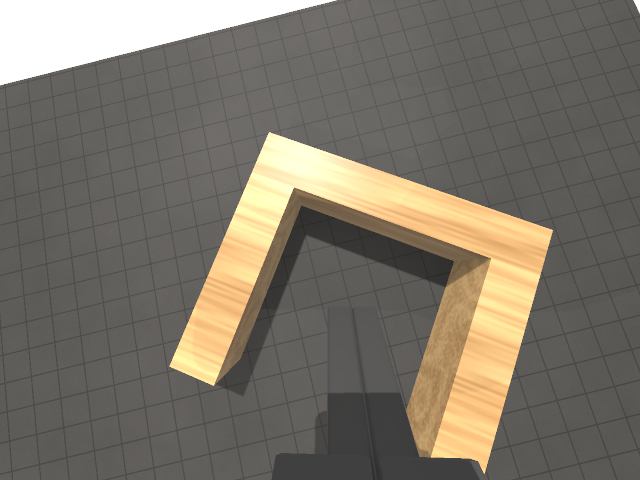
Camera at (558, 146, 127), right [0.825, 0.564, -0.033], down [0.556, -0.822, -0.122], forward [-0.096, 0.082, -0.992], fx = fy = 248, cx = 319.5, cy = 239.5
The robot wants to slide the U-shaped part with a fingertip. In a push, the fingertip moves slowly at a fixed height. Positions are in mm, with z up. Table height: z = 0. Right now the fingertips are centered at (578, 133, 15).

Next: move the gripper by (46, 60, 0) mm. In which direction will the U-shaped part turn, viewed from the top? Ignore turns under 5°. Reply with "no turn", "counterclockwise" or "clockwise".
counterclockwise

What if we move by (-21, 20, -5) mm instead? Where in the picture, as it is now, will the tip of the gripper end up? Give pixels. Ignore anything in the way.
(337, 255)

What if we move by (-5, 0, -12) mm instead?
(340, 310)

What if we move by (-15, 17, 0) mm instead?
(343, 269)
